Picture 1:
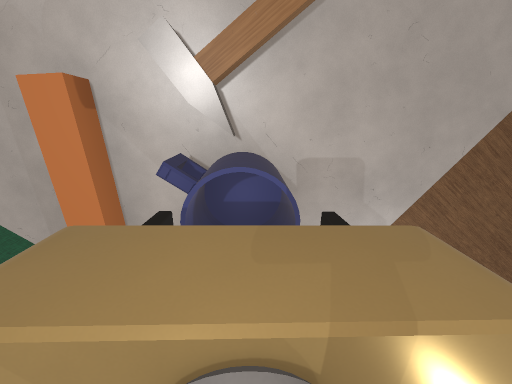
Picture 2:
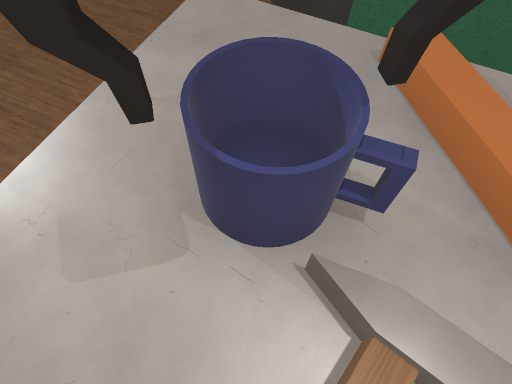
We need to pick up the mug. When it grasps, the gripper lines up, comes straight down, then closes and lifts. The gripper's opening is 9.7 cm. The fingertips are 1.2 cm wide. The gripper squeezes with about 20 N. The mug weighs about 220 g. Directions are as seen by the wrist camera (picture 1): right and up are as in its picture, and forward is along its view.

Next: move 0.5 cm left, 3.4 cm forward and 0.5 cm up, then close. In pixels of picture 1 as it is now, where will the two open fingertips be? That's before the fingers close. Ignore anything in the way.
[182, 208] and [302, 208]

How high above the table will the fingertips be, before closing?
5.6 cm

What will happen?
It's held firmly, and lifts cleanly.

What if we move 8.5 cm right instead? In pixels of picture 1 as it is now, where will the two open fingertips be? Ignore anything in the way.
[303, 219] and [448, 219]

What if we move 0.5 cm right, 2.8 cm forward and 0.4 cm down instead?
[192, 220] and [317, 220]
